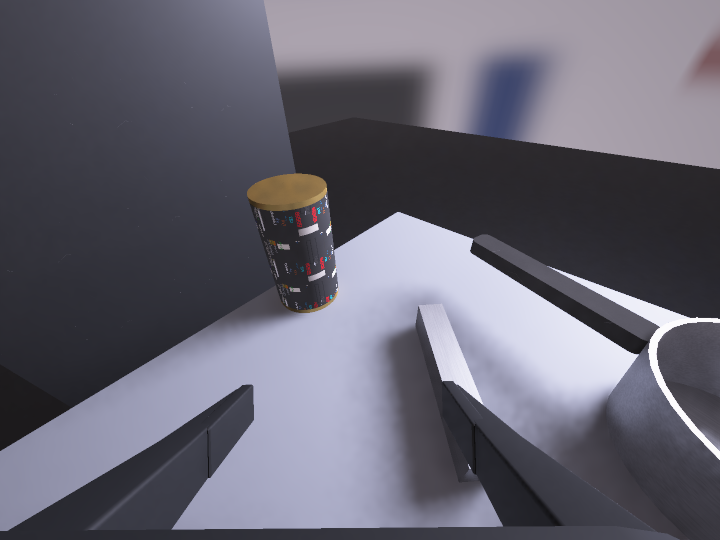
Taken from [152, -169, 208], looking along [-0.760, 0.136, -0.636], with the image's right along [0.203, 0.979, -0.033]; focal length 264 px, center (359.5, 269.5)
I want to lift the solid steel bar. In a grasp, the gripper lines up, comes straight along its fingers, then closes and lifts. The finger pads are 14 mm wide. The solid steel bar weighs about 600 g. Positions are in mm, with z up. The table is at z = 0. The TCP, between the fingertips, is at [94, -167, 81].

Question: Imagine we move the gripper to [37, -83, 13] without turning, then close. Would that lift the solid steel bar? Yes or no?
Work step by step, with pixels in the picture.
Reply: Open fingertips: [386, 349] and [492, 346]
Their height above the table: 13 mm
Way in: clear.
The fingers overlap it by 33 mm from their tips.
Width at the pads: 23 mm
Once gripped, the pads press on it head-on.
Weight: about 600 g
Center of mass: [448, 376]
The pads can hold that.
Answer: Yes

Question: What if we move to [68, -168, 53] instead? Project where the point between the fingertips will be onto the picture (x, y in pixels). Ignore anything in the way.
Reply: [341, 379]

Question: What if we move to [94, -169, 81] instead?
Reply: [343, 401]

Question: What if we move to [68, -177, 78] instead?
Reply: [322, 360]

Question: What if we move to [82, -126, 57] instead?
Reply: [415, 382]
